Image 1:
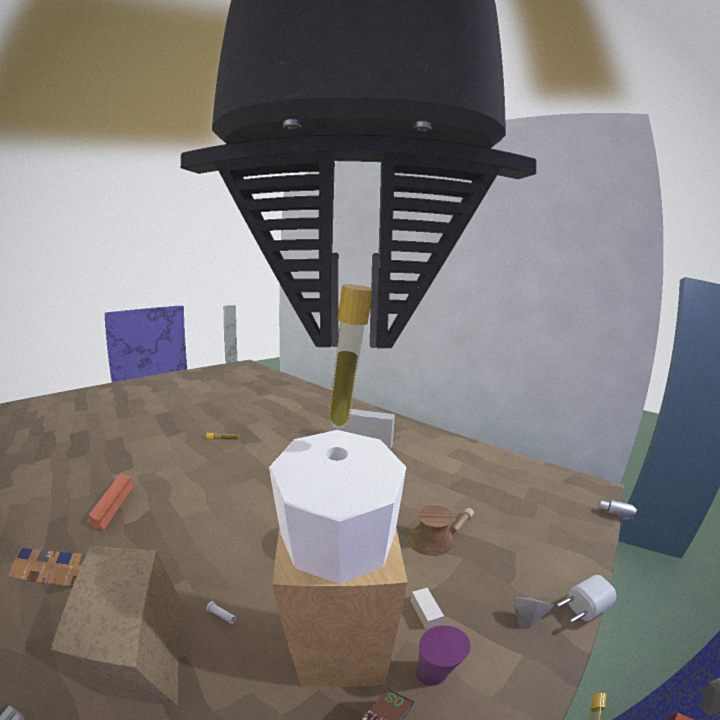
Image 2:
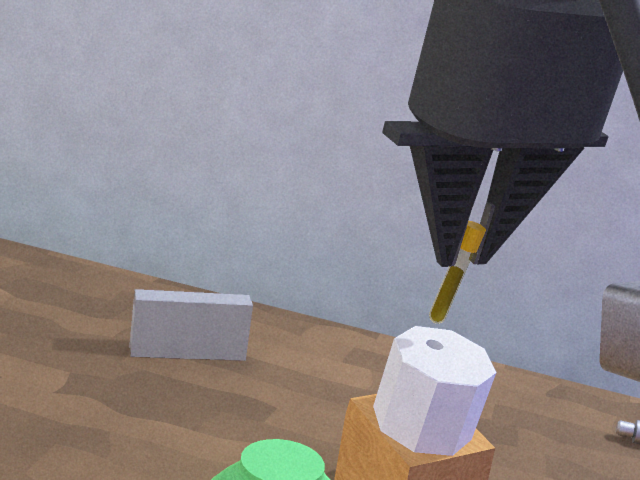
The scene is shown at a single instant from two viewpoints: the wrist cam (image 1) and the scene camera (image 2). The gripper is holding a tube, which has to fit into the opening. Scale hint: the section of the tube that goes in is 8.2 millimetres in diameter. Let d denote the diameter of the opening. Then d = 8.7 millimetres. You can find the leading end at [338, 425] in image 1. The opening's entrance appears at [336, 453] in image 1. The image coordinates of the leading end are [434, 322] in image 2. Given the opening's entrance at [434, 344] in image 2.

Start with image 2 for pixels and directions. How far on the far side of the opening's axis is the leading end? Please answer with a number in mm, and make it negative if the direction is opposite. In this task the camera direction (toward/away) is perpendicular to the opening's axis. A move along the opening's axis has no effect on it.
4
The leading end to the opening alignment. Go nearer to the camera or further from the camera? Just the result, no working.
nearer
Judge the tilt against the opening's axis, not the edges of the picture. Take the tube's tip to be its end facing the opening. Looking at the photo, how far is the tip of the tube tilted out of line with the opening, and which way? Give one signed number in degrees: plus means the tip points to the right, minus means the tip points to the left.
-5°
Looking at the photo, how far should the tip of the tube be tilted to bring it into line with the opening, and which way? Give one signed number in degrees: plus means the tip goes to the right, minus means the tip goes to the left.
5°
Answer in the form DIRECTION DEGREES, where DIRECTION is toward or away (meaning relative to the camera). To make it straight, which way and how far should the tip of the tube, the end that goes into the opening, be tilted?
away 4
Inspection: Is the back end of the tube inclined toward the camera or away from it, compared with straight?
The back end is inclined 4° away from the camera.
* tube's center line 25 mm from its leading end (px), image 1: [346, 366]
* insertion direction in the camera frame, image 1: [-0.05, 0.93, 0.38]
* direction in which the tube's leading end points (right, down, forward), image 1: [-0.15, 0.91, 0.38]
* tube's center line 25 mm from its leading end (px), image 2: [453, 277]
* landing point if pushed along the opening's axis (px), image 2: [429, 338]
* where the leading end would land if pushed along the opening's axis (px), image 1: [337, 445]
